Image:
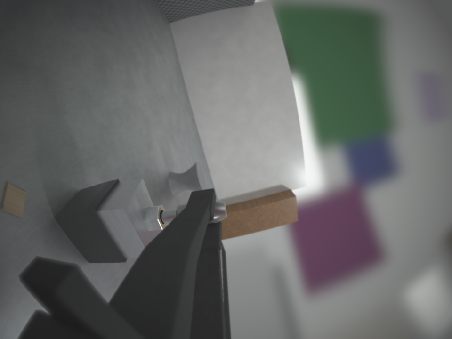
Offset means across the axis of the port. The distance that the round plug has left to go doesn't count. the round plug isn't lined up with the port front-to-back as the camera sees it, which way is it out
forward, toward the camera

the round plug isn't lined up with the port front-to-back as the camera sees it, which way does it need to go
back, away from the camera
